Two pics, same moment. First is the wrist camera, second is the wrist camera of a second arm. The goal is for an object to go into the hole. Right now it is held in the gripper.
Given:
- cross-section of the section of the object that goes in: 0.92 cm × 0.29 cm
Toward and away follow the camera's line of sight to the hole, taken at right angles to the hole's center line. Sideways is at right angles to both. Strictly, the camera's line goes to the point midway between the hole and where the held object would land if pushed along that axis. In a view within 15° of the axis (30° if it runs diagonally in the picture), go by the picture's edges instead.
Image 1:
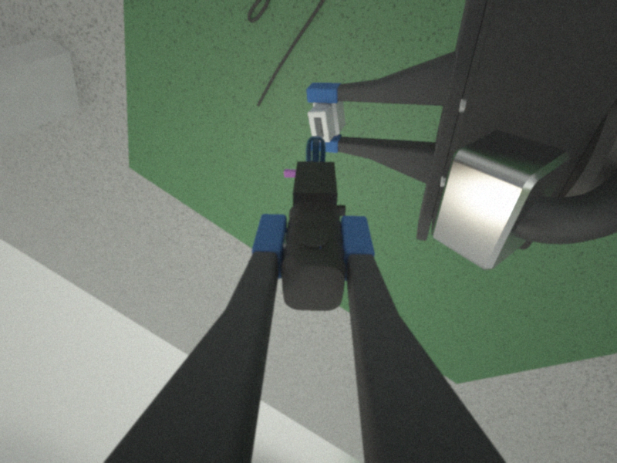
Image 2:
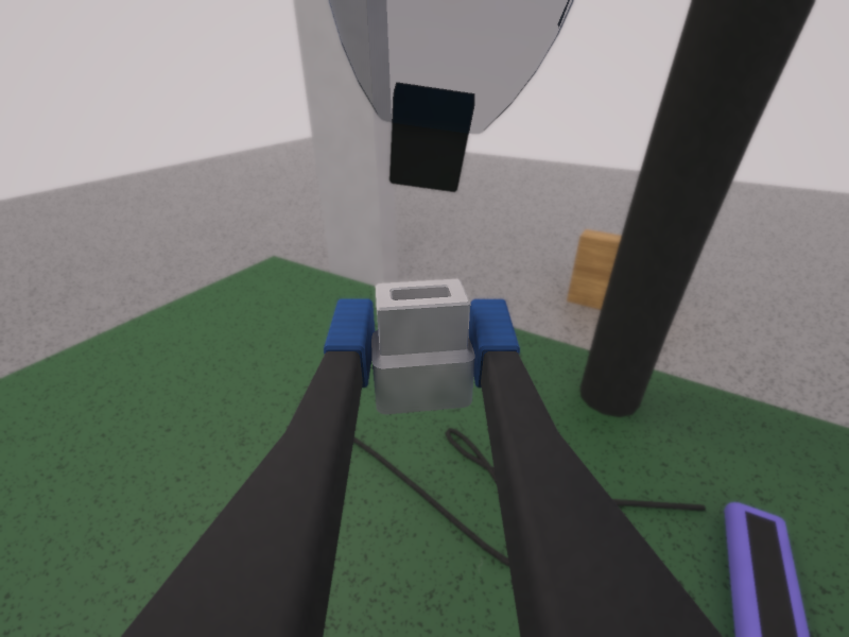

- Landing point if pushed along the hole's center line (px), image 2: (424, 311)
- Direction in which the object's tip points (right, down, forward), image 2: [-0.10, 0.59, 0.80]
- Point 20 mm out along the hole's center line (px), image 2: (420, 173)
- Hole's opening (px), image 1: (318, 127)
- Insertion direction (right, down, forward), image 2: [0.01, 0.84, 0.54]
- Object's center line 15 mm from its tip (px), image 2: (438, 61)
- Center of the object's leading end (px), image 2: (423, 181)
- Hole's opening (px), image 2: (421, 292)
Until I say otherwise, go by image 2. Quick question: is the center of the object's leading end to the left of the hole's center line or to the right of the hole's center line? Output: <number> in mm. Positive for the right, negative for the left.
+0.5
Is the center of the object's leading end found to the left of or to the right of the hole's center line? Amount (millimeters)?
Right, 0.5 mm
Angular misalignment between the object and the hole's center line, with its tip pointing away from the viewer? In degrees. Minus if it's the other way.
+21
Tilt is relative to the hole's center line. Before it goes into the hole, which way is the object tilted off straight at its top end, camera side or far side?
Camera side
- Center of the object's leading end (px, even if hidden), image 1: (315, 146)
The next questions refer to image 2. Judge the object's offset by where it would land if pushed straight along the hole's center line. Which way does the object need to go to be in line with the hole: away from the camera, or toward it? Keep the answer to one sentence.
It needs to go away from the camera.
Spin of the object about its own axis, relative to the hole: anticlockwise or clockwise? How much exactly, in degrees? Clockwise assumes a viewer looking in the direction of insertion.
Clockwise, 10°
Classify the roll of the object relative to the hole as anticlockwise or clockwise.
Clockwise
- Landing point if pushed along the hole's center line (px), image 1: (330, 127)
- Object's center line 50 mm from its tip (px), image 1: (314, 203)
